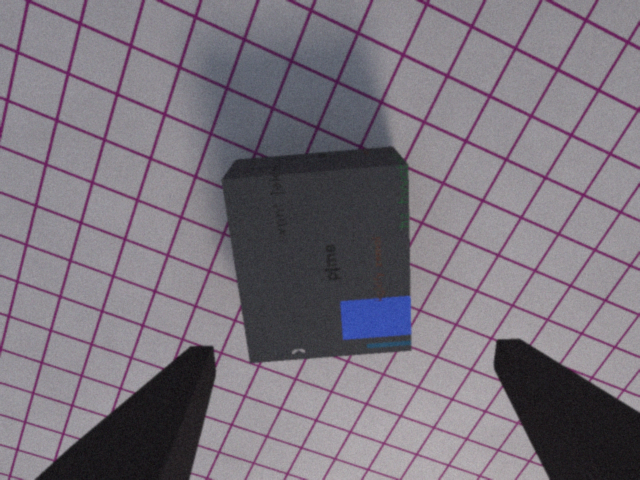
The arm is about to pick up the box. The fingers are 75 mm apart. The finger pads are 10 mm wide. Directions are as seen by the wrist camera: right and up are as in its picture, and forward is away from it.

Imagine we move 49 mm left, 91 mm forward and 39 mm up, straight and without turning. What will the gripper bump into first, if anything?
The box

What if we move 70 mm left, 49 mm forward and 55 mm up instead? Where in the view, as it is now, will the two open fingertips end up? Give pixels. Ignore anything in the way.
[51, 176] and [256, 172]

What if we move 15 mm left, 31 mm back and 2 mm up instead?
[106, 385] and [473, 376]

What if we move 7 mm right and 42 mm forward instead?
[258, 329] and [470, 325]

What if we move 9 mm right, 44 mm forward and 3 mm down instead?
[265, 337] and [476, 332]

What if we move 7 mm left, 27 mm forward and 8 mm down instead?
[211, 363] and [444, 358]

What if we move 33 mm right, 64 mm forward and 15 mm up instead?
[332, 282] and [521, 278]

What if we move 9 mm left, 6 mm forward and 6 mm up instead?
[188, 330] and [456, 324]

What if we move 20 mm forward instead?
[228, 342] and [471, 337]
